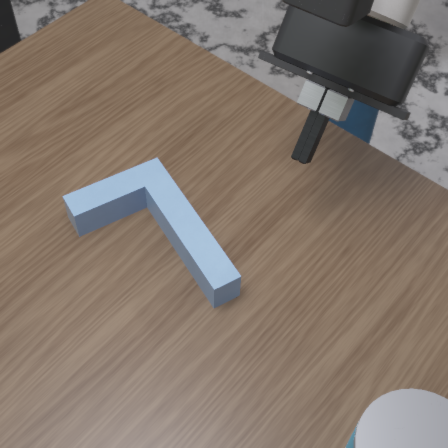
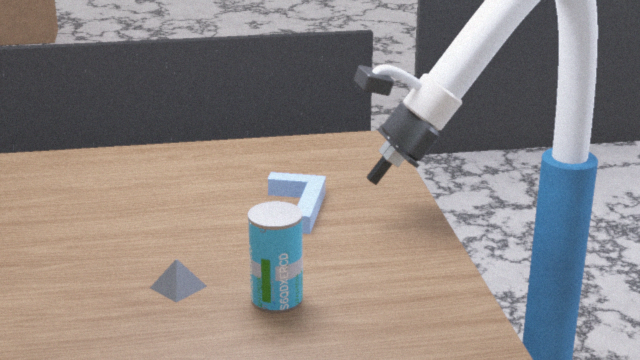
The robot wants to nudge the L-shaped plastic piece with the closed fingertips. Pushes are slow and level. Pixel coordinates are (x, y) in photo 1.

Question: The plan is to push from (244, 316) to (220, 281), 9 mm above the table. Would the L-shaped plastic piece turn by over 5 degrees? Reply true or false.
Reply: false
